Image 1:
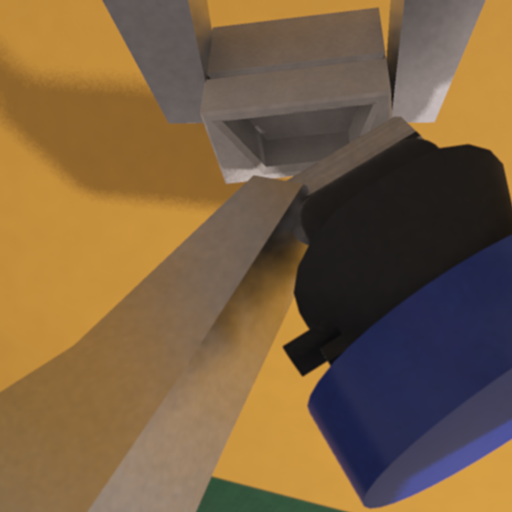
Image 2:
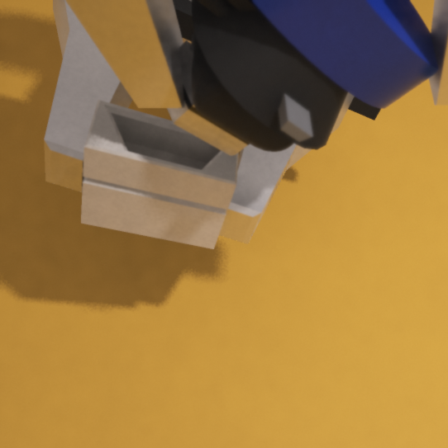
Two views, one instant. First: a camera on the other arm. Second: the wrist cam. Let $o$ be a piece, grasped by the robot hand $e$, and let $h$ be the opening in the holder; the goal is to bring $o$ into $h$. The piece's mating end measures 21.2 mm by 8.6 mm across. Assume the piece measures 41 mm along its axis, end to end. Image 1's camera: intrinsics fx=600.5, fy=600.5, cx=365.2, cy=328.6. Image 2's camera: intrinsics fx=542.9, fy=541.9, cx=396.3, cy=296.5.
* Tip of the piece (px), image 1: [339, 174]
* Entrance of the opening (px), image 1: [303, 141]
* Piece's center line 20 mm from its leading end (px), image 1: [416, 266]
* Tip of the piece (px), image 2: [202, 123]
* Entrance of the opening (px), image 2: [169, 141]
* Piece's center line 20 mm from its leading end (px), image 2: [277, 61]
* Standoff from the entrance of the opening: 7.2 mm
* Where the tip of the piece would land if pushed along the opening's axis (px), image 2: [195, 151]
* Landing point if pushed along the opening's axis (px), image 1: [337, 141]
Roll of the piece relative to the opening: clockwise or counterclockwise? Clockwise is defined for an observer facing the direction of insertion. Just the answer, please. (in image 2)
Counterclockwise
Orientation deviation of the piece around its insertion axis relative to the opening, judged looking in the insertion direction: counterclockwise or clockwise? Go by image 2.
counterclockwise
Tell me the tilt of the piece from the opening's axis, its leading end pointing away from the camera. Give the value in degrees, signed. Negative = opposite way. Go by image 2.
-1
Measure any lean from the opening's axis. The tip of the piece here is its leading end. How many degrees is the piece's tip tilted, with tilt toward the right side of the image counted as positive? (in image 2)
-26°
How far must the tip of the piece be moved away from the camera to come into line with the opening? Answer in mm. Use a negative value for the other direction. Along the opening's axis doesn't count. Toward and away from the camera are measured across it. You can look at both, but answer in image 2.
0.4
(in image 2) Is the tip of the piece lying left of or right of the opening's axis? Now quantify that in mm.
5.0 mm right
